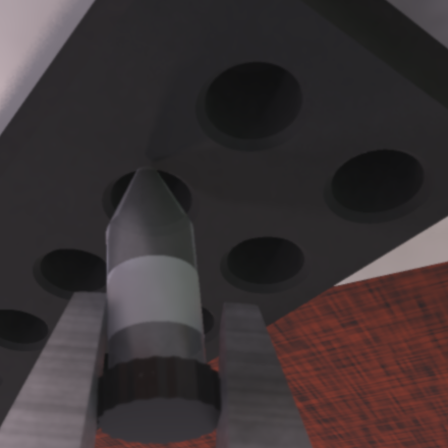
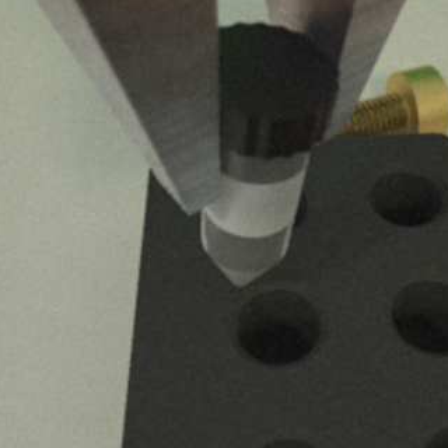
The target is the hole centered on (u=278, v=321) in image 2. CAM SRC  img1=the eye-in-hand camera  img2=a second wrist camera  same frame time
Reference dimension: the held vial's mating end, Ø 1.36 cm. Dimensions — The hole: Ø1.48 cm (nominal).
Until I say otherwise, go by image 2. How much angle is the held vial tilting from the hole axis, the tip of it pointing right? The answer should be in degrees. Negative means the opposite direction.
-9

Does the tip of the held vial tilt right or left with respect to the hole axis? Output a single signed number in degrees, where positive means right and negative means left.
-9

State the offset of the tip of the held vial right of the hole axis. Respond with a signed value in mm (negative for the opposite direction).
-6

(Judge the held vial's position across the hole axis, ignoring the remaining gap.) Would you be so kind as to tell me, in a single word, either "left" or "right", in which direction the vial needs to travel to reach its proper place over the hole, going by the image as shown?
right

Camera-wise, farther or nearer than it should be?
Farther

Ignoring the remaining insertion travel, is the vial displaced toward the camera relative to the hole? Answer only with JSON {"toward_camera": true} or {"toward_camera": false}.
{"toward_camera": false}
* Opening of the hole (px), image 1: x=150, y=204
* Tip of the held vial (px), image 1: x=146, y=172
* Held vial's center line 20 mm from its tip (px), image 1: x=152, y=273
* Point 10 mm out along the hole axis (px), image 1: x=146, y=247
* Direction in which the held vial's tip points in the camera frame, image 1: [-0.02, -0.84, 0.54]
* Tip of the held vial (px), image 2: x=240, y=278
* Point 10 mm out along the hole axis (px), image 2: x=276, y=291
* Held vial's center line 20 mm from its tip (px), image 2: x=249, y=204
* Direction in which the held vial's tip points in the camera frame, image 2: [-0.17, 0.54, 0.83]
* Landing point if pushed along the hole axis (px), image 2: x=241, y=285
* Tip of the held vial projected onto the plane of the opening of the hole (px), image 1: x=147, y=163

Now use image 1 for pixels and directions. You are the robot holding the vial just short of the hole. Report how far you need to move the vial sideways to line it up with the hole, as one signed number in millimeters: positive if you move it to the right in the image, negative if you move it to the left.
+1 mm
